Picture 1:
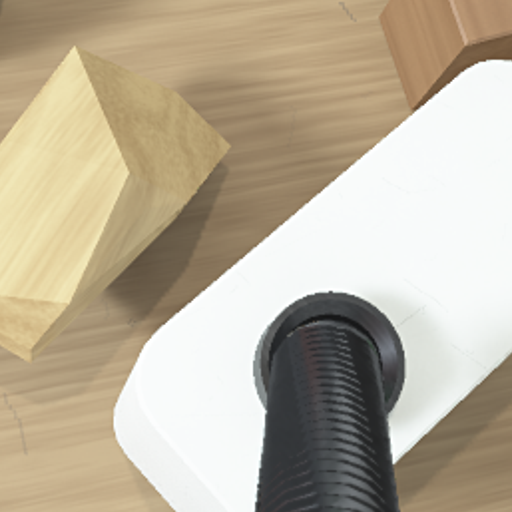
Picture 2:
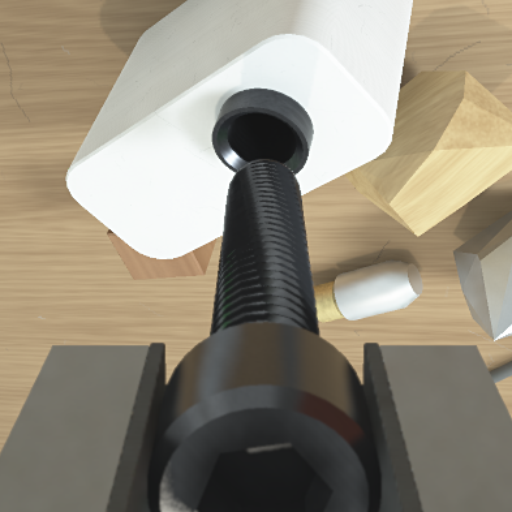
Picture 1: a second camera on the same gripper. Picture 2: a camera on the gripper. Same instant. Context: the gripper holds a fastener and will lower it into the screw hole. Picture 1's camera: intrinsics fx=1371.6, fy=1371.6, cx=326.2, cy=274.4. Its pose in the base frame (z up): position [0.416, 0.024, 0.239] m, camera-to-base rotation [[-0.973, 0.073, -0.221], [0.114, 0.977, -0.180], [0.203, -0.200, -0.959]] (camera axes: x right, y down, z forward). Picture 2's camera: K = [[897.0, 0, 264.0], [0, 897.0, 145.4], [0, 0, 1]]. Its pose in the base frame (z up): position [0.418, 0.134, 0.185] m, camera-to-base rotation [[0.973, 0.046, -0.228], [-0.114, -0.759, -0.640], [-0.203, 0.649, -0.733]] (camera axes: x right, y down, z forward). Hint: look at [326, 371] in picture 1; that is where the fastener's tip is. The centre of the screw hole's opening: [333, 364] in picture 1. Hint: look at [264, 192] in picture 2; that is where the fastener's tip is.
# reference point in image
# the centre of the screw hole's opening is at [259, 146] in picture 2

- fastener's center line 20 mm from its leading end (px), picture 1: [326, 422]
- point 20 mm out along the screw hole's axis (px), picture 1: [363, 344]
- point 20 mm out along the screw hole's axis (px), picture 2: [240, 205]
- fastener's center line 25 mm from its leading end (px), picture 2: [264, 233]
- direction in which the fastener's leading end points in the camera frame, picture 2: [0.00, -0.26, 0.97]
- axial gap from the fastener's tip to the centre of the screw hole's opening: 18.7 mm
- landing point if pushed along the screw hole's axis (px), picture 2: [280, 136]
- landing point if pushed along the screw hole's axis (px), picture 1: [302, 387]
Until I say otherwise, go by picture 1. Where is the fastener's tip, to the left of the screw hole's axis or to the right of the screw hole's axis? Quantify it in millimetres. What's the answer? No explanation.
5.0 mm left
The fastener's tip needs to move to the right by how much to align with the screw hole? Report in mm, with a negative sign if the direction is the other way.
+5.0
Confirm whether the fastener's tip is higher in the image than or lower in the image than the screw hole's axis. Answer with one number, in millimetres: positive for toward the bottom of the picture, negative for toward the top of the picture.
+3.8
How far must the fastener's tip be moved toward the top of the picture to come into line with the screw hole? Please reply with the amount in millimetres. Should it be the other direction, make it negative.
+3.8
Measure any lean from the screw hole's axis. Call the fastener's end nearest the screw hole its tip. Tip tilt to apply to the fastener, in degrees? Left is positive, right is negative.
+10°
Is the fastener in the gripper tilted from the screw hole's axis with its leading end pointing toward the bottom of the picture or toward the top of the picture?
up
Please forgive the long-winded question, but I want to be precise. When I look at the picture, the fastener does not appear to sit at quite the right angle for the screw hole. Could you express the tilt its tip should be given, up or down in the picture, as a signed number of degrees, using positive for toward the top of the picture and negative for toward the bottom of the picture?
-27°
